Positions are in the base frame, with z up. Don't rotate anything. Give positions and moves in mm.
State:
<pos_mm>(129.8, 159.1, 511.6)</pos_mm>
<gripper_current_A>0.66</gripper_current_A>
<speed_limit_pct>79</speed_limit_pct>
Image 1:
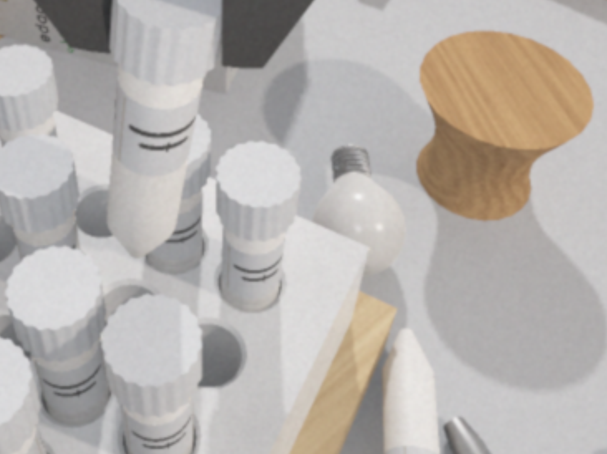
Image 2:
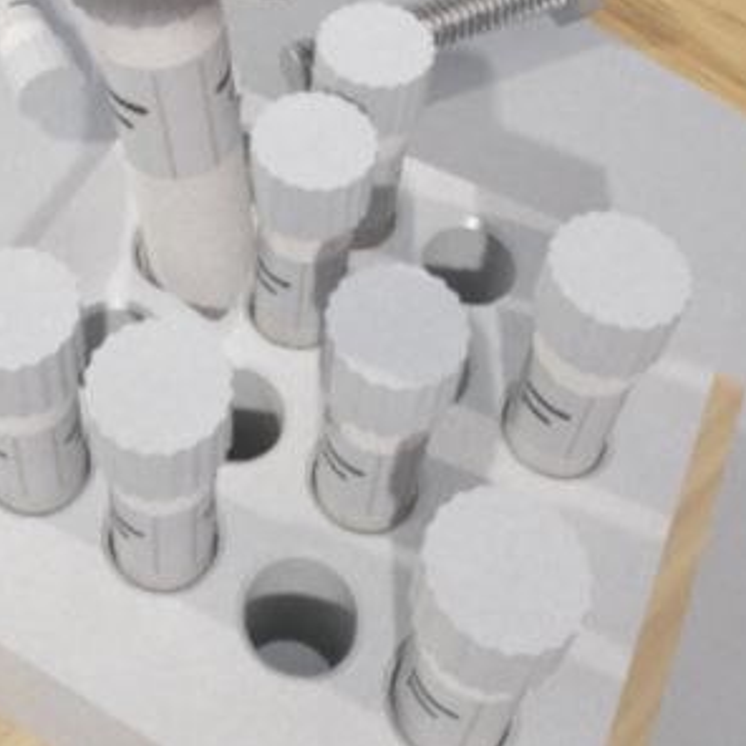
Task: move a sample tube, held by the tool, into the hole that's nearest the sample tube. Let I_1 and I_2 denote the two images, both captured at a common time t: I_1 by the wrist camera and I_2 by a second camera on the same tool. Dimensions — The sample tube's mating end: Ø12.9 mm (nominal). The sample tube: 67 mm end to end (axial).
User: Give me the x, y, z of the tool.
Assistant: (129.8, 159.1, 511.6)

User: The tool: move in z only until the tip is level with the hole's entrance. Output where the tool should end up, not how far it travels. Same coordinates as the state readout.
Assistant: (129.8, 159.1, 487.9)
